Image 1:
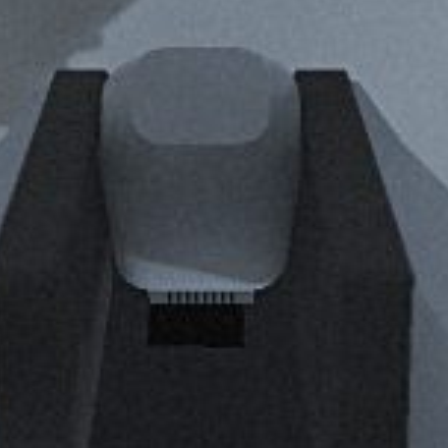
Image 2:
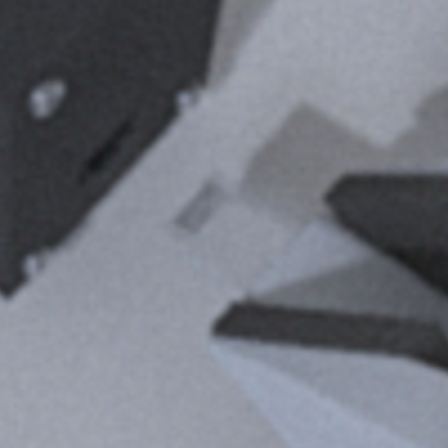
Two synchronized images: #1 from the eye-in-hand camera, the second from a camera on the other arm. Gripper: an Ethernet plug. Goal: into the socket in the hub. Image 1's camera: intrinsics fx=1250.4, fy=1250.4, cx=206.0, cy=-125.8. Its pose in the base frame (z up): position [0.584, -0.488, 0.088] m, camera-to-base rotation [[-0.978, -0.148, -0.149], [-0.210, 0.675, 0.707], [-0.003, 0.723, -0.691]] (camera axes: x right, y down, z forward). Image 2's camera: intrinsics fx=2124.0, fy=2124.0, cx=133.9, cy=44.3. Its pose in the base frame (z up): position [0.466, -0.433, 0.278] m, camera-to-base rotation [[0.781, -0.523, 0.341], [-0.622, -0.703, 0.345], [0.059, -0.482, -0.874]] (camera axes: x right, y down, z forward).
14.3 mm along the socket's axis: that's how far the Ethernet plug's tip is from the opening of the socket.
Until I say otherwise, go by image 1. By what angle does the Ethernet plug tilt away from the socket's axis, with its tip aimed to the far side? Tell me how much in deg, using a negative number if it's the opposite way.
6
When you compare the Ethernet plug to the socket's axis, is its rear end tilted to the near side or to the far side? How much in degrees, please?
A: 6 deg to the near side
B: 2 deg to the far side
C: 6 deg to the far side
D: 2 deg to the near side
A
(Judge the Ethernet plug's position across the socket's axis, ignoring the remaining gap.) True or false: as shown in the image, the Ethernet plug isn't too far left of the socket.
True
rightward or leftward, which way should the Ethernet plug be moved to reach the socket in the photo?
leftward
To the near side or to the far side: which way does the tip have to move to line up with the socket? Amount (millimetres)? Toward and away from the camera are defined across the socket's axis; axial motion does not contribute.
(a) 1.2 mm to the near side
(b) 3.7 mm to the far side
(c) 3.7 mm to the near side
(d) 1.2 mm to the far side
d
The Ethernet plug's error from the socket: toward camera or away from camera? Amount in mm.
Toward camera, 1.2 mm.
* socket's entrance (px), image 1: x=195, y=319
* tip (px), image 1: x=201, y=275
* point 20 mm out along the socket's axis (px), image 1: x=194, y=241
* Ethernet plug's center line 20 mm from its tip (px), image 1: x=201, y=206
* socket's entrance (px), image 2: x=109, y=146
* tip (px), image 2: x=189, y=210
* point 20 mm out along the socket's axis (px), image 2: x=225, y=236
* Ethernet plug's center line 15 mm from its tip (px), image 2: x=279, y=273
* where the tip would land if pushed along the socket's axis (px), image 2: x=106, y=147
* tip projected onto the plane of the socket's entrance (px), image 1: x=201, y=328
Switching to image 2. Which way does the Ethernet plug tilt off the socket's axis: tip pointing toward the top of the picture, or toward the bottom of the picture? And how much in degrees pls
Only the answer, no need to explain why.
down, 2 deg
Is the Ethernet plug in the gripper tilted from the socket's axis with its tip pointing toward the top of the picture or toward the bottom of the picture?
down
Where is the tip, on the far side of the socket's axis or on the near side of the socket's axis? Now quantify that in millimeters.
near side, 1.4 mm
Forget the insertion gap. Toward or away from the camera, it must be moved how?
Away from the camera
